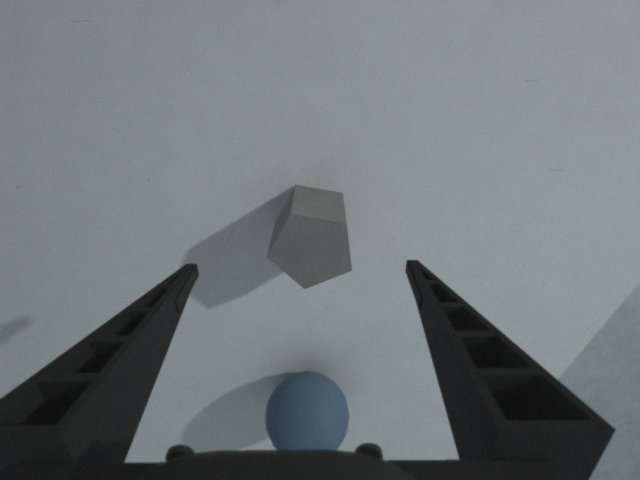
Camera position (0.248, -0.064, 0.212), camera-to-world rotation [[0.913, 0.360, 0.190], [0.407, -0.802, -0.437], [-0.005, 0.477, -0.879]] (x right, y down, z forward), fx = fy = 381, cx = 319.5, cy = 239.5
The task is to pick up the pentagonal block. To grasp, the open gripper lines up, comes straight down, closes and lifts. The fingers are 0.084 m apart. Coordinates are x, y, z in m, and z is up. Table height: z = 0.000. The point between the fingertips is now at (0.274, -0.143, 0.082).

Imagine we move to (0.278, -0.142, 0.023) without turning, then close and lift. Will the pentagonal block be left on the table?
No.
